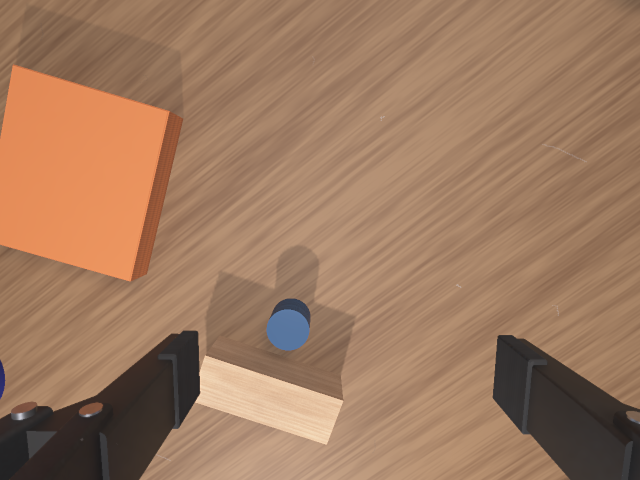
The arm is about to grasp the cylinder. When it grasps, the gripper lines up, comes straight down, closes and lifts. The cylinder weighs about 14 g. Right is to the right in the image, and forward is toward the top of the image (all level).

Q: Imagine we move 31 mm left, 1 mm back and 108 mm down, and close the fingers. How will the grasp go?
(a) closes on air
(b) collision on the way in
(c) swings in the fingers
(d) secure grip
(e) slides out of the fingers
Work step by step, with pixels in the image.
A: Open fingertips: (209, 289) and (370, 291)
Their height above the table: 11 mm
Way in: clear.
The fingers overlap it by 14 mm from their tips.
They meet a corner or a slope.
That's too steep for friction to hold.
Answer: e

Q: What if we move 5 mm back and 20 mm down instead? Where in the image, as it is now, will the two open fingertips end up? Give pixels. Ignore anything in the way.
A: (216, 350) and (470, 354)

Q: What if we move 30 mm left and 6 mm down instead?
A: (129, 355) and (410, 359)

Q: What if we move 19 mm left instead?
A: (150, 362) and (444, 366)

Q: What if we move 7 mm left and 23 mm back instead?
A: (184, 420) and (472, 424)

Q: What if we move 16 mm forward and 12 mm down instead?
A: (208, 311) and (481, 314)

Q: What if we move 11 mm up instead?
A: (188, 378) and (510, 383)

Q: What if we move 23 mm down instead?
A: (217, 338) and (468, 341)

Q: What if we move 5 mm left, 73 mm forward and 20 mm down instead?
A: (197, 168) and (469, 171)
